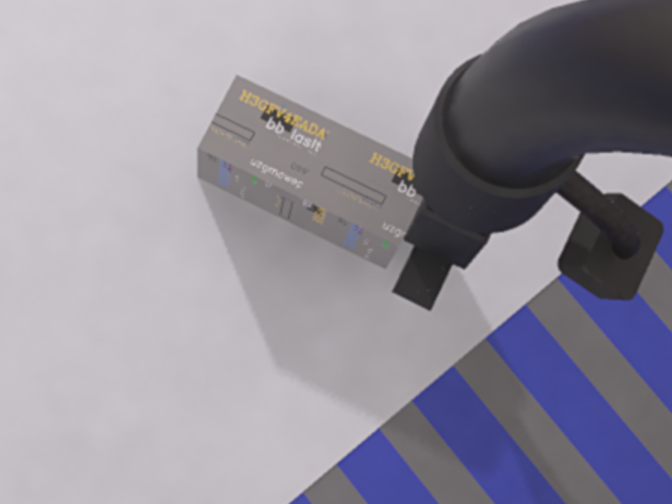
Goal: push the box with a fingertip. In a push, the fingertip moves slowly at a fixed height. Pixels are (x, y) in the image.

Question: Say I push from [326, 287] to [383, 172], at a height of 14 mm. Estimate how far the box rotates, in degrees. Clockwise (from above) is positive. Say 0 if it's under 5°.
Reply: -45
